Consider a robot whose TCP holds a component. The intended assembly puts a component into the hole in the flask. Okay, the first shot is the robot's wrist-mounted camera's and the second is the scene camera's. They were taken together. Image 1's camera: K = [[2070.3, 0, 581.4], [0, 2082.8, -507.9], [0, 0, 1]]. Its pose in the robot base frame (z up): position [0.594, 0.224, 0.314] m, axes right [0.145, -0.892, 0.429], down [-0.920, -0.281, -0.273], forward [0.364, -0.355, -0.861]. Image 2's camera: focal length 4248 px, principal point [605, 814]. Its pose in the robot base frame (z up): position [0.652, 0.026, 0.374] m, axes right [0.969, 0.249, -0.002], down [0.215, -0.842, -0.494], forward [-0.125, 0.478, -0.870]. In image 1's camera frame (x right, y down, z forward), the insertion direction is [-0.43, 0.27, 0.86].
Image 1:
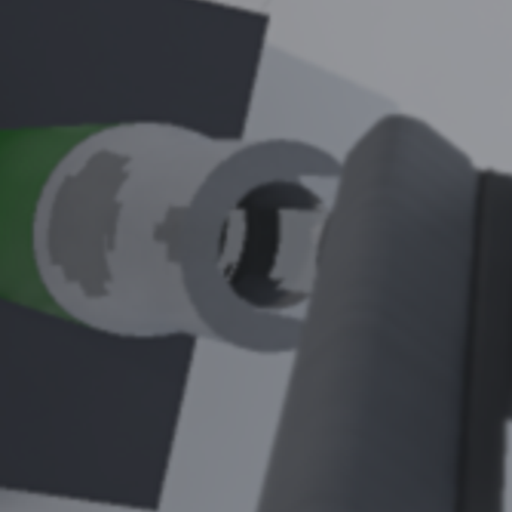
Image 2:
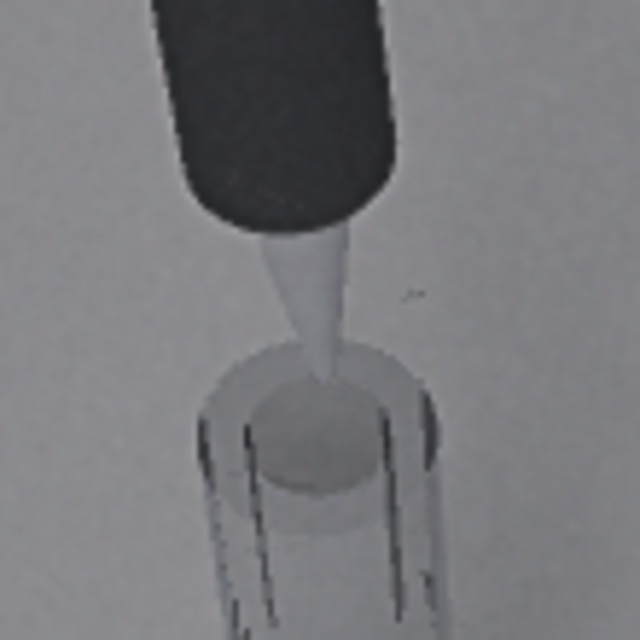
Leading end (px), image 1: [320, 233]
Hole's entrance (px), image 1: [278, 244]
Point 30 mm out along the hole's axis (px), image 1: [417, 262]
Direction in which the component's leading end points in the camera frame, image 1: [-0.39, 0.23, 0.89]
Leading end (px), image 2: [325, 373]
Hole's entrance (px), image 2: [317, 435]
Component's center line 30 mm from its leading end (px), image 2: [272, 44]
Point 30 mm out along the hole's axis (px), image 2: [286, 140]
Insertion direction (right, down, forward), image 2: [0.00, 0.49, 0.87]
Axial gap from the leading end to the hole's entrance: 7.9 mm
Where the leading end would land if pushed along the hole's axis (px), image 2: [332, 446]
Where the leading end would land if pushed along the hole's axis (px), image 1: [287, 230]
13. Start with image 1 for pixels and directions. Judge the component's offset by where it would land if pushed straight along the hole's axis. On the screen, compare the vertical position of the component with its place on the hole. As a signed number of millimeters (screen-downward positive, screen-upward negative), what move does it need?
+1.1 mm
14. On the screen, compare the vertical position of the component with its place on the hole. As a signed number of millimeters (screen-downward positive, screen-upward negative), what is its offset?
-1.1 mm
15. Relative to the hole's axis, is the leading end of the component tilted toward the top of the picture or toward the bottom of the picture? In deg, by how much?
Up, 3°
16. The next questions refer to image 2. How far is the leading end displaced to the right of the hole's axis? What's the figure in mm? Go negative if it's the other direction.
0.9
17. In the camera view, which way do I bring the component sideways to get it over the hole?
To the left
